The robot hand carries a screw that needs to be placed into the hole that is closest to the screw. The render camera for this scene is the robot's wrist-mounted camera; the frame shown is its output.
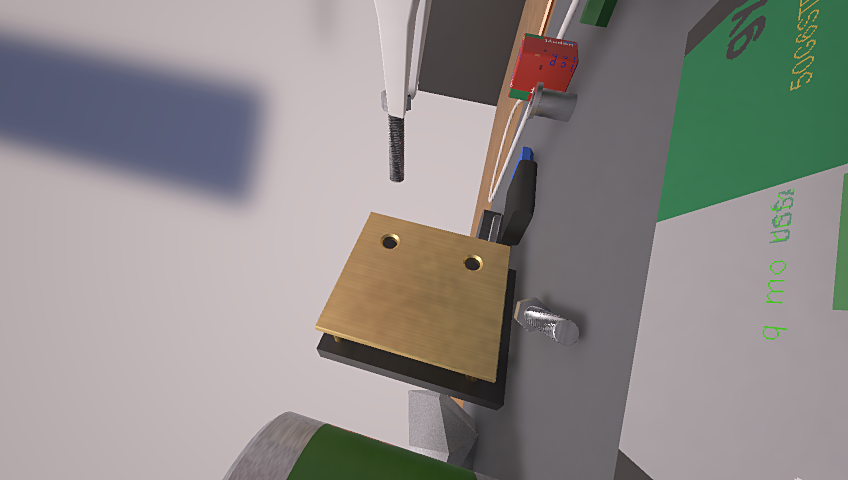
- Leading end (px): (397, 179)
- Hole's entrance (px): (390, 241)
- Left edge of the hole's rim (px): (382, 241)
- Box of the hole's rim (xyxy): [382, 235, 397, 247]
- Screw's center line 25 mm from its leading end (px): (396, 117)
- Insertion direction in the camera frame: [-0.07, 0.61, 0.79]
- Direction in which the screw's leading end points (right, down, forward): [-0.03, 0.76, 0.65]
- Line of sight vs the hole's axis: 37°
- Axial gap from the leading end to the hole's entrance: 27.8 mm
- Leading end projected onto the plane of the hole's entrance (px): (395, 223)
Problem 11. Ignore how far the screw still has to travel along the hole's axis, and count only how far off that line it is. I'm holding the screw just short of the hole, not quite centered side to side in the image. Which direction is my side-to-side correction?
Leftward.
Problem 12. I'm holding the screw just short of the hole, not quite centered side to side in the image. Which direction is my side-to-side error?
Rightward.
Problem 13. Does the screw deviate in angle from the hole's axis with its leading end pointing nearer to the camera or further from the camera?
Nearer
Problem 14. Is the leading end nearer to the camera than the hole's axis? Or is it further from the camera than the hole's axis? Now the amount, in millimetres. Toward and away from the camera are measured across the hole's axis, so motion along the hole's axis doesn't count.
Further, 10.5 mm
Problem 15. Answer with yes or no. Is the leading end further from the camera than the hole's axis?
Yes
